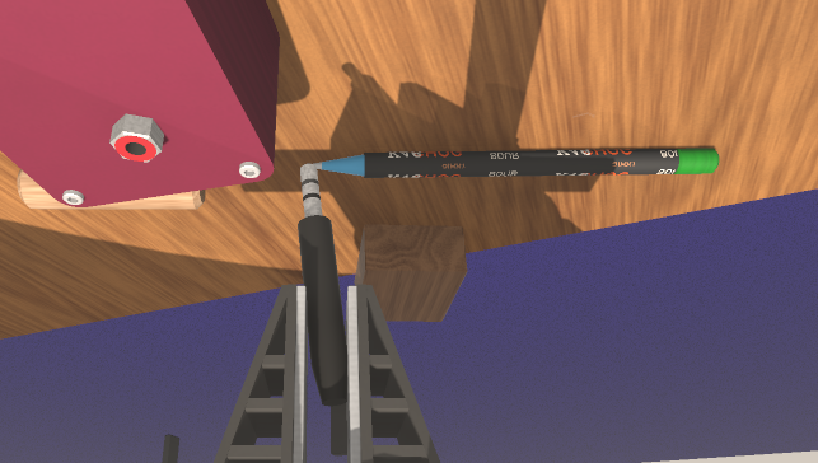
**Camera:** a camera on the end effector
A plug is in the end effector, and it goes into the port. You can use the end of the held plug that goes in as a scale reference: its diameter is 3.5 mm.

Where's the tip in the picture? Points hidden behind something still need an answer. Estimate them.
x=308, y=167
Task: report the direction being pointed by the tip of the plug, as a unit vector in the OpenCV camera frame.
[-0.10, -0.89, 0.45]
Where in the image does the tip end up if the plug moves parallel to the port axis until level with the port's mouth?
x=308, y=154
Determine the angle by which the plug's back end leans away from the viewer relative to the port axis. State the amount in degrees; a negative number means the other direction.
-1
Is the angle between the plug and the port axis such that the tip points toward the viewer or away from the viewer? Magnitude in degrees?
Away, 1 degree
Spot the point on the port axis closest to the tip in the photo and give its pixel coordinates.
x=133, y=161
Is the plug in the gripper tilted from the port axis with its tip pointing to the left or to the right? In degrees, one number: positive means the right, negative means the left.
-6
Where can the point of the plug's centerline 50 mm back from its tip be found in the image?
x=334, y=402
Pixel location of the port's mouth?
x=135, y=148
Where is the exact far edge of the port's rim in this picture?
x=136, y=155
